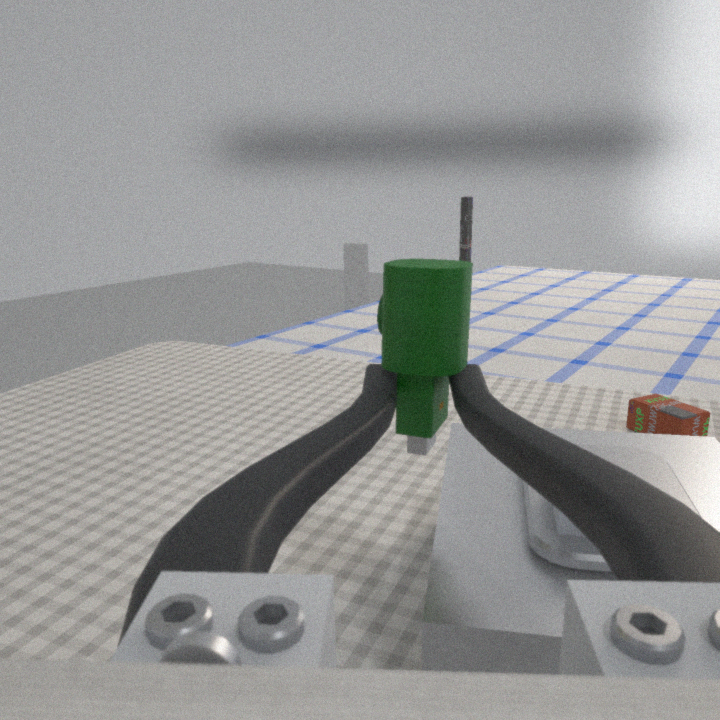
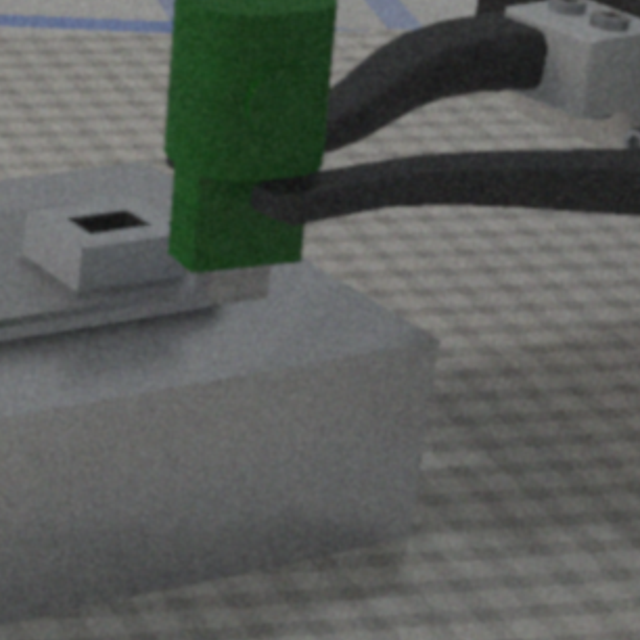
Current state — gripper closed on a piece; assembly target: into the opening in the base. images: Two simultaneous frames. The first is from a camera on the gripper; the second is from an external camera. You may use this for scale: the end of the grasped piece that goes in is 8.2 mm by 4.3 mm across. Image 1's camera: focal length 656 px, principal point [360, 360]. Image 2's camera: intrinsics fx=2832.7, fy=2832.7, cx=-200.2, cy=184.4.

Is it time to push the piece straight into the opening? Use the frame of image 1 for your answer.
Not yet. Turn the piece 10 degrees counterclockwise, as seen from its top. Shift the piece 35.1 mm right and 3.4 mm towards the camera. Then guide it straight in.
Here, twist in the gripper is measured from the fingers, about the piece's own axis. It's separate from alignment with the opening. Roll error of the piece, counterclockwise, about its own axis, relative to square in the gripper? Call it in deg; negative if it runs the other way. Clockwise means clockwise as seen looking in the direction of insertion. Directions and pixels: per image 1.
-17
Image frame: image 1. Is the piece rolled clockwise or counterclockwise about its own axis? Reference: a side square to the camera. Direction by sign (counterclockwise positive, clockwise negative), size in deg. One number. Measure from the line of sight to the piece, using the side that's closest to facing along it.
-14
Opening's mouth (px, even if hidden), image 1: [591, 486]
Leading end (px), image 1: [421, 448]
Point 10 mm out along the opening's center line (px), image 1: [595, 440]
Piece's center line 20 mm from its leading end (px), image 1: [425, 358]
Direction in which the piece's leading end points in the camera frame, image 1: [-0.01, 0.97, 0.24]
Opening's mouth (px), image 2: [109, 221]
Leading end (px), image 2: [231, 295]
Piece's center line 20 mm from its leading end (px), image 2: [243, 147]
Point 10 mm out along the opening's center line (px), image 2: [116, 153]
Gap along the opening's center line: 3.9 mm
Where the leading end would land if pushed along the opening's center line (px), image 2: [227, 324]
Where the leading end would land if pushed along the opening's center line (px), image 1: [421, 464]
